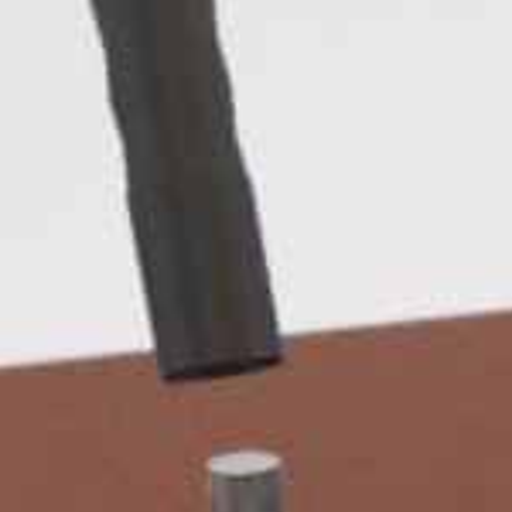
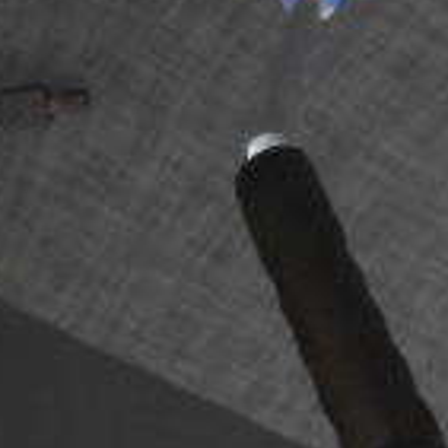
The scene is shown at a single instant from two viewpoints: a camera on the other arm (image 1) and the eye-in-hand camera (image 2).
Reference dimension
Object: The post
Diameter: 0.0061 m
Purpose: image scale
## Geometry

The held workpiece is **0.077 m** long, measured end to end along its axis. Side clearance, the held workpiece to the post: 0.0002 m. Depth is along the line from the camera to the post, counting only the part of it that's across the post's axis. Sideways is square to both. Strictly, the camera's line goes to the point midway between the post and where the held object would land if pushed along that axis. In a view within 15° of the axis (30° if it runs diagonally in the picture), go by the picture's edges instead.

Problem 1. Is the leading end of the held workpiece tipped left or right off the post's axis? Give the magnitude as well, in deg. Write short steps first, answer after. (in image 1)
Leading end at (223, 372)
20 mm back along its center line: (177, 127)
If it were straight, that would be at (203, 120)
The difference has a component of 27.8 px left
At about 12.75 px/mm, that's 27.8 / 12.75 = 2.2 mm
Its back end leans asin(2.2 / 20) = 6° that way, so its leading end points right
=> right, 6°

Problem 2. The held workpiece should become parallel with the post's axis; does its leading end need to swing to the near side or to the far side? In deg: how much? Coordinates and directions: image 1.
far side, 19°
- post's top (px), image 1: (243, 463)
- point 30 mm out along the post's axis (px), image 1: (214, 89)
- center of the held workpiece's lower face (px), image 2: (273, 179)
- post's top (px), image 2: (270, 153)
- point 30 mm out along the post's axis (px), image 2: (244, 281)
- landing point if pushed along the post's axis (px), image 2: (279, 151)
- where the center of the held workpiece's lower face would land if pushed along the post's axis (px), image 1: (230, 461)

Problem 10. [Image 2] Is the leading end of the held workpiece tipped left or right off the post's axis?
left

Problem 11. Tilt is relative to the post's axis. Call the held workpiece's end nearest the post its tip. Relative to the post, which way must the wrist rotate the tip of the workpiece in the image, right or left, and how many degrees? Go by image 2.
Right, 20 degrees
